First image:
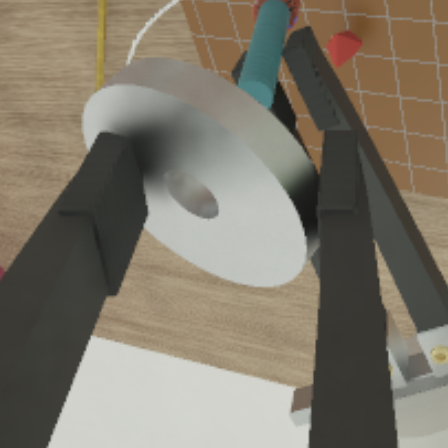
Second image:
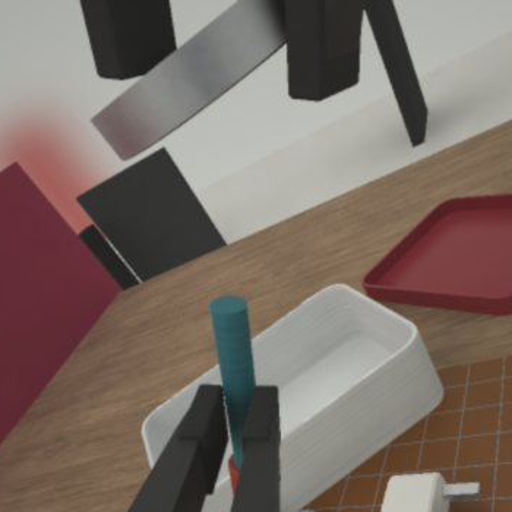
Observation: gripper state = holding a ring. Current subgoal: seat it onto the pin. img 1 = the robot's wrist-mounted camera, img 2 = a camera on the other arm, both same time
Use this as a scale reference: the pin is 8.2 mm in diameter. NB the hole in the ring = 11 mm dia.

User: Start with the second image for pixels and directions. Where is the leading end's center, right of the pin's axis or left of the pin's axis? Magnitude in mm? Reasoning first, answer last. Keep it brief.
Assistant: Leading end at [218, 85], pin at [228, 304]
Gap along the axis ≈ 39.8 mm
Pushed straight on, it lands at [241, 289]
Its miss has a component of 14.8 px right
Scale that way ≈ 4.47 px/mm
Offset = 14.8 / 4.47 = 3.3 mm
So: 3.3 mm right
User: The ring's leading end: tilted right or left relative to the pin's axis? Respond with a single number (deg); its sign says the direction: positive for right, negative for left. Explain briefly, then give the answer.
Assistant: Leading end at [218, 85]
10 mm back along its center line: [181, 24]
If it were straight, that would be at [210, 14]
The difference has a component of 30.7 px left
At about 6.06 px/mm, that's 30.7 / 6.06 = 5.1 mm
Its back end leans asin(5.1 / 10) = 31° that way, so its leading end points right
So: 31
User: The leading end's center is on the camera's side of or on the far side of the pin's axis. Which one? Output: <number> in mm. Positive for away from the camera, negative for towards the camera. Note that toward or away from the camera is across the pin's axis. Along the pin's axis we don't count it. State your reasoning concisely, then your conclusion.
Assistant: The second image: leading end at [218, 85], pin at [228, 304]
The first image: leading end at [217, 165], pin at [253, 97]
Let g be the gap along the axis, d the offset away from the second image's camera, and s the offset to the right in the second image
s ≈ 3.3 mm
In the second image it looks 38.3 mm out along the axis: 0.88 g + 0.47 d - 0.01 s = 38.3
In the first image it looks 12.8 mm out along the axis: 0.47 g - 0.55 d - 0.69 s = 12.8
Solving: g = 40.0 mm, d = 6.7 mm
So: 6.7
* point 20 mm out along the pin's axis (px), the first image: [242, 144]
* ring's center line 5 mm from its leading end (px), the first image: [200, 184]
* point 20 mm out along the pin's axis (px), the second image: [216, 212]
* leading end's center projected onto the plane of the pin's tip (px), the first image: [245, 66]
